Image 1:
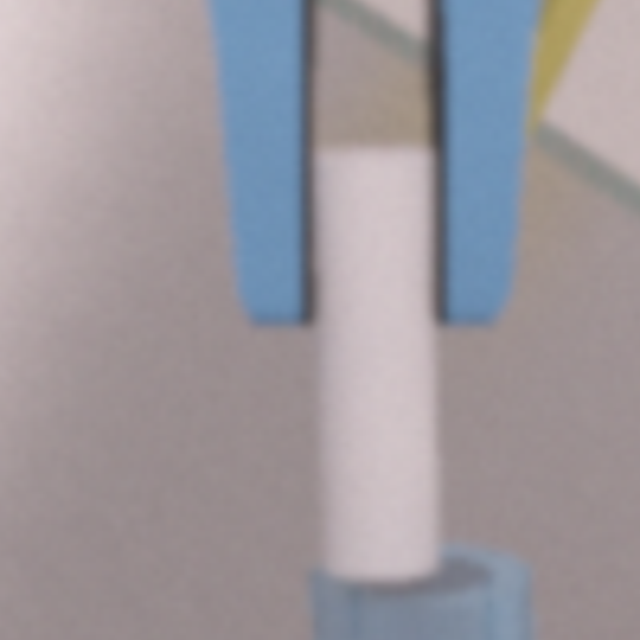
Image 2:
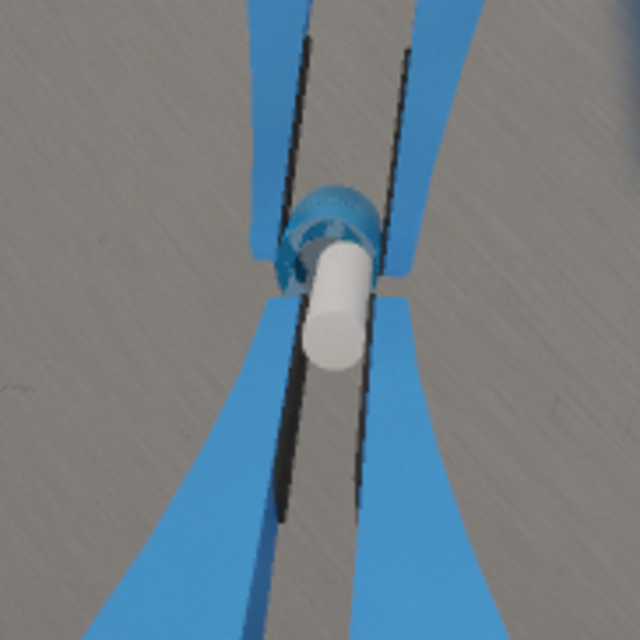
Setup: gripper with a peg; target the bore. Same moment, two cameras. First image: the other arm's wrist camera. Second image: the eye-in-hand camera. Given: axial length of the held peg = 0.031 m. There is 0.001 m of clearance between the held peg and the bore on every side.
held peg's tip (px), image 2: (345, 267)
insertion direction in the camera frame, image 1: [0.00, 0.99, 0.17]
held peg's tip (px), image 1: (381, 565)
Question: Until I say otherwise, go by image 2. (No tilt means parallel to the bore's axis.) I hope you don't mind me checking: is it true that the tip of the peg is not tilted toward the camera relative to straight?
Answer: No
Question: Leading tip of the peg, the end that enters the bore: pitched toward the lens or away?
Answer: Toward the lens
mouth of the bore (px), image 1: (421, 575)
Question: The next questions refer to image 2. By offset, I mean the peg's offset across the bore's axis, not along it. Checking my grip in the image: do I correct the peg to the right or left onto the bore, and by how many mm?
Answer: Left, 2.8 mm
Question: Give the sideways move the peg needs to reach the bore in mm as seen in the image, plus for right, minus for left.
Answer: -2.8 mm
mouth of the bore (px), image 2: (326, 268)
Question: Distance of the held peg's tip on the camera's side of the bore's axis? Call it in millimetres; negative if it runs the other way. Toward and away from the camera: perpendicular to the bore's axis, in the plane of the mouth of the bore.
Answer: 1.1
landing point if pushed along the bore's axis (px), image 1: (382, 577)
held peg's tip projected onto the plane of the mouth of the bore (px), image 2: (345, 265)
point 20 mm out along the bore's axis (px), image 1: (416, 313)
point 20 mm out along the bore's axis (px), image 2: (317, 307)
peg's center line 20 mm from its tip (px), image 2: (338, 312)
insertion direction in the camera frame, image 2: [-0.01, -0.11, 0.99]
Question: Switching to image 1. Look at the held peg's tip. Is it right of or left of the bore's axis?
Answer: left
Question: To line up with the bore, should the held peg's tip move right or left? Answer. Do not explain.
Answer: right
